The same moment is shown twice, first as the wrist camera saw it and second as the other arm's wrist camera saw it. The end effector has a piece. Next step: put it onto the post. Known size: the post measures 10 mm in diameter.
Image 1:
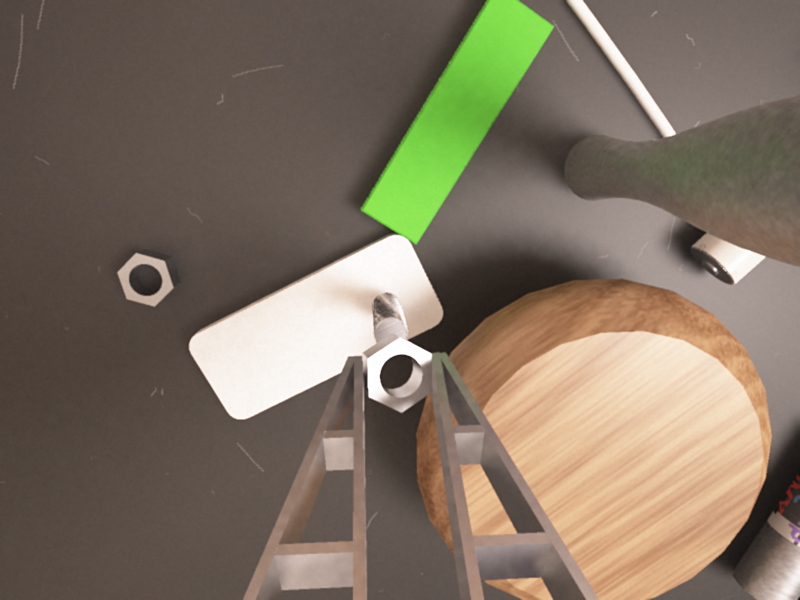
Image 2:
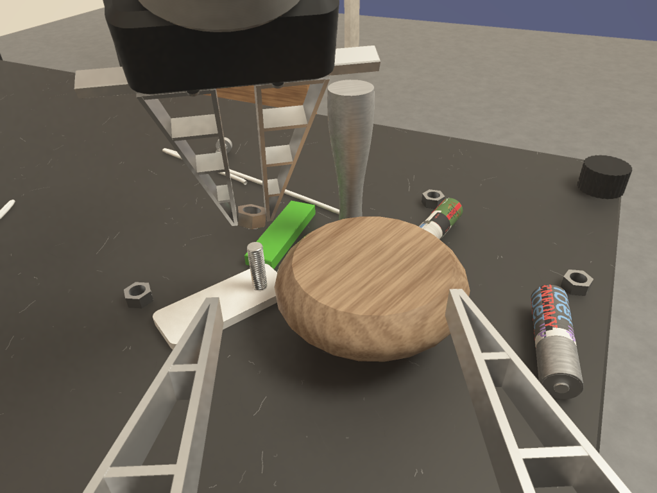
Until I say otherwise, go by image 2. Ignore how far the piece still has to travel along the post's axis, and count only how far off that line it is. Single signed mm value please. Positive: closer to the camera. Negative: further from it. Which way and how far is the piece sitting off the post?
3

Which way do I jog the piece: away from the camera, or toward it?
away

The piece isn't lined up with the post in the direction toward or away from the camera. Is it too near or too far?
Too near

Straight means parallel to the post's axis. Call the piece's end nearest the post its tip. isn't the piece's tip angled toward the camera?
yes

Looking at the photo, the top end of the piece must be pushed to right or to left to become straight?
left

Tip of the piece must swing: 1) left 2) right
2
